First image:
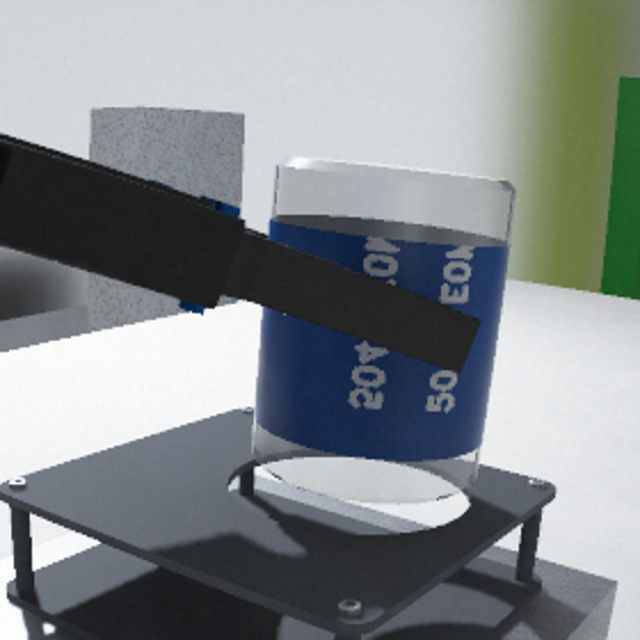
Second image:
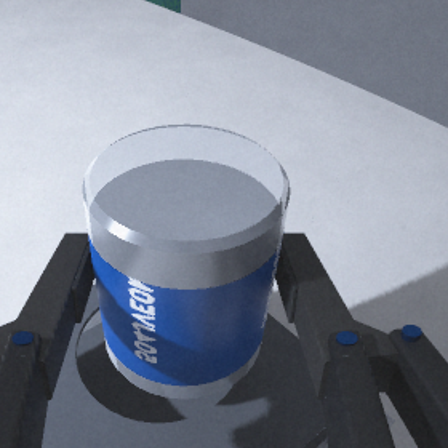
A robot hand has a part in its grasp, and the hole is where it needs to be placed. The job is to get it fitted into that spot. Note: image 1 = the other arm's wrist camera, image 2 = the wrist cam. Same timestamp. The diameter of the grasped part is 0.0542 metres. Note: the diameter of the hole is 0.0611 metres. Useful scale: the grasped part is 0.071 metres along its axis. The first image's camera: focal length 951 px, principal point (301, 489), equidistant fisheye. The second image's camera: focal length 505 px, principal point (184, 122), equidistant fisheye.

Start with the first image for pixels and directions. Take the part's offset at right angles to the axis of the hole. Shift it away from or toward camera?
Away
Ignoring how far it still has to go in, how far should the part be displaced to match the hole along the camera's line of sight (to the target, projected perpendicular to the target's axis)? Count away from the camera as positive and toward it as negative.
+8.2 mm
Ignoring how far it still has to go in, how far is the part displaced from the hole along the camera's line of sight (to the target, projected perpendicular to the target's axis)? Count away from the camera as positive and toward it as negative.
-8.2 mm
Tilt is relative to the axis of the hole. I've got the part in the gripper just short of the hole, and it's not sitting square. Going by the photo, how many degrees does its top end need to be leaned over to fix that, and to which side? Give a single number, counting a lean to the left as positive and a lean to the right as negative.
2°
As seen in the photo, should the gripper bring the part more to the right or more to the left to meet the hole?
It should bring it more to the left.
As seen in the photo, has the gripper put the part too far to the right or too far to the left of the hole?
It has put it too far to the right.
